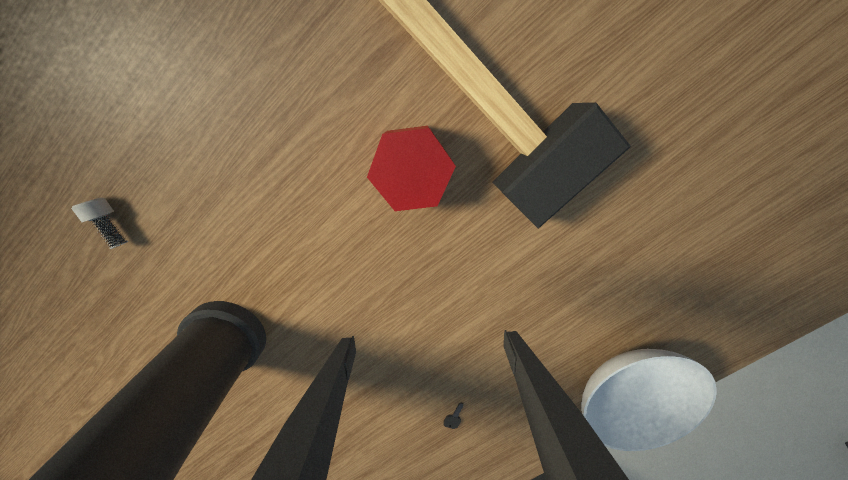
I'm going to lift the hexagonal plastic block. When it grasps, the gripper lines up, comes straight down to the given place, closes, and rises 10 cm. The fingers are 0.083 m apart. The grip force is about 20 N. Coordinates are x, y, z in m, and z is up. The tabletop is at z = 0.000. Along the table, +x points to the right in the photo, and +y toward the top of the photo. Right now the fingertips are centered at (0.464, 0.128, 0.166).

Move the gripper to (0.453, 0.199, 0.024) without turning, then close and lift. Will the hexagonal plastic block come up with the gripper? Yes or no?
Yes

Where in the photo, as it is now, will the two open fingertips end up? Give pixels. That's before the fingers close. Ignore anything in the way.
(365, 170) and (459, 167)

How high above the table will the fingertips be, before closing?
0.024 m

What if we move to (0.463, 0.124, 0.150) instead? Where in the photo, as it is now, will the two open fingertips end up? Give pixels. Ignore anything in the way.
(357, 332) and (494, 326)

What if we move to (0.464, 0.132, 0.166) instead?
(354, 339) and (504, 333)

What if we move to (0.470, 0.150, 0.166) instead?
(363, 310) and (518, 304)

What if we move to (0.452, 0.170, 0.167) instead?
(323, 279) and (487, 273)
